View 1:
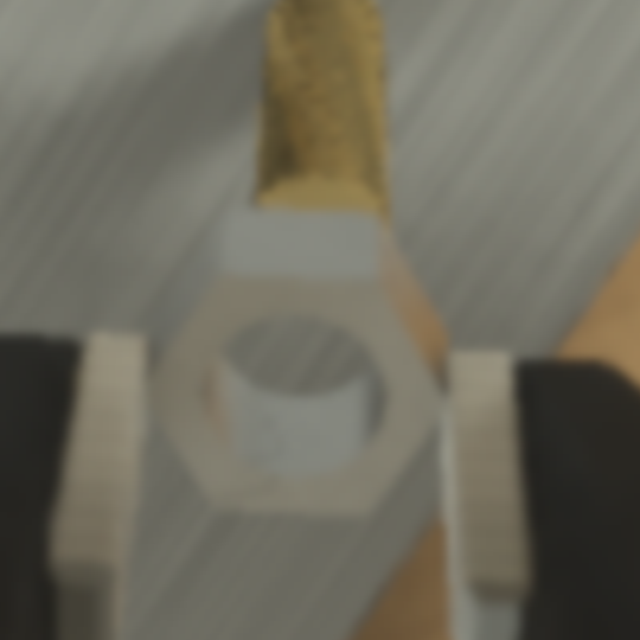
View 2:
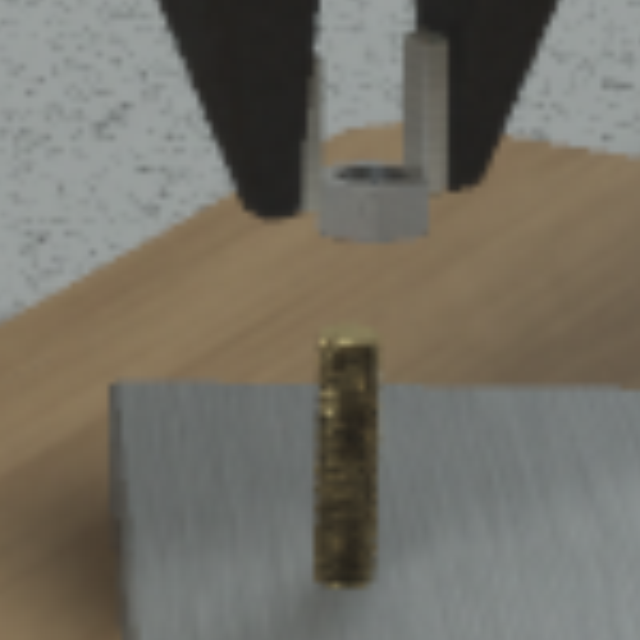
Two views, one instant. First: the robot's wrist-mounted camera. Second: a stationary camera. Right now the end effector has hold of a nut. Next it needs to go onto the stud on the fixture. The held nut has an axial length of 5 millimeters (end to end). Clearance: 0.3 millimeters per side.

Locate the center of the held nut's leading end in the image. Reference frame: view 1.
[299, 320]

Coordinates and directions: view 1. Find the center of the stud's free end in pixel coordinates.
[320, 242]

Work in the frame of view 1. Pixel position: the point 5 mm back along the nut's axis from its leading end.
[294, 394]

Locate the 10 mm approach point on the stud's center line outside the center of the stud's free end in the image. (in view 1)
[317, 362]

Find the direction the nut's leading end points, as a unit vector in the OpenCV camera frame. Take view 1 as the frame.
[0.05, -0.27, 0.96]

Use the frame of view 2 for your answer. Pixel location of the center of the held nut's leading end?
[371, 229]

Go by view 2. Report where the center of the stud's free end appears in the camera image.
[349, 333]

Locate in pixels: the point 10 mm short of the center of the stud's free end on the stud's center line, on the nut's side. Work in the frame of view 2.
[352, 228]

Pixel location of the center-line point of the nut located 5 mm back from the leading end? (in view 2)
[371, 175]

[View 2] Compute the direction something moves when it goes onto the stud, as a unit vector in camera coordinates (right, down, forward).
[0.01, 0.97, 0.23]

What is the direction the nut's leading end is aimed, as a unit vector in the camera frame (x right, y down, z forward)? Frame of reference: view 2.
[0.02, 0.98, 0.18]

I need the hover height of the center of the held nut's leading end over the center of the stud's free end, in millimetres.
10.3 mm

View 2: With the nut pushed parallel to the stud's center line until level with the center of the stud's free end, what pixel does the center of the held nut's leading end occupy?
[368, 338]

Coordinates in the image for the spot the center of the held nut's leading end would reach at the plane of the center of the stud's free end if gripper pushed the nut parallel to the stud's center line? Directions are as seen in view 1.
[303, 200]

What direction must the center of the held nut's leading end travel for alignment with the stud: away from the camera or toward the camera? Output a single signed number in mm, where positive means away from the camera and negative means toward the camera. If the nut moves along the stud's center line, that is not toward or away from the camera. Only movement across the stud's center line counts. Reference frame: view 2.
1.1

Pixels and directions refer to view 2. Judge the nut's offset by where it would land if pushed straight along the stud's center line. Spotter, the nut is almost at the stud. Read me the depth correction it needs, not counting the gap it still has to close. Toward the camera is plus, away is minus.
-1.1 mm

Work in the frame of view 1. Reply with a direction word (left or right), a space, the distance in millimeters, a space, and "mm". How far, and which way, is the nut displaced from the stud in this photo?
left 0.7 mm

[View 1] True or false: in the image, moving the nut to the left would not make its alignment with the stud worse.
False
